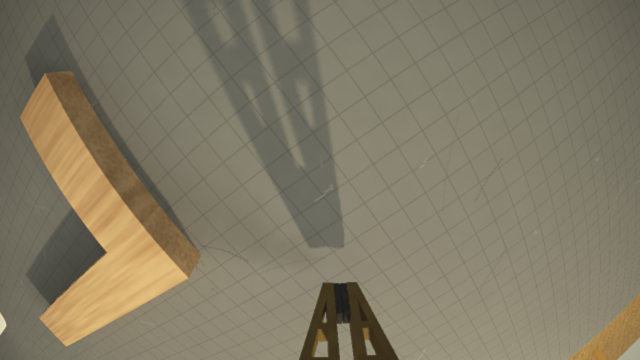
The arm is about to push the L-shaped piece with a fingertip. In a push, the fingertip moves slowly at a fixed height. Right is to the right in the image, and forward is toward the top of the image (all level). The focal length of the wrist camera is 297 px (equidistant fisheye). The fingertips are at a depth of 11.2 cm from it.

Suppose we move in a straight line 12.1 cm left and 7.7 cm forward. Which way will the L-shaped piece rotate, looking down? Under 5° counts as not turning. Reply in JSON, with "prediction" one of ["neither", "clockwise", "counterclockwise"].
{"prediction": "counterclockwise"}

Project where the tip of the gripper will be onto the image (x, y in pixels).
[48, 110]

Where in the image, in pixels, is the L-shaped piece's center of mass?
[89, 260]

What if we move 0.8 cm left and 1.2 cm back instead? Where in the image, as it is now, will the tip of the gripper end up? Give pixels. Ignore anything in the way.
[319, 309]
